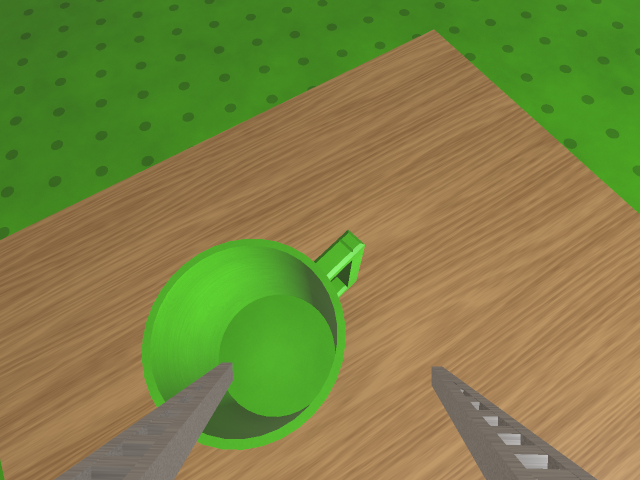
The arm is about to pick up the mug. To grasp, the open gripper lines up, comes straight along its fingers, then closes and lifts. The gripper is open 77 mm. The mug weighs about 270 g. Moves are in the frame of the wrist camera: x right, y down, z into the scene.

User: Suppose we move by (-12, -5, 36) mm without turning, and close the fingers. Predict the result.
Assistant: It's held firmly, and lifts cleanly.

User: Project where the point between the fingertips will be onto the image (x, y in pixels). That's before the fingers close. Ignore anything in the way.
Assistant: (303, 334)
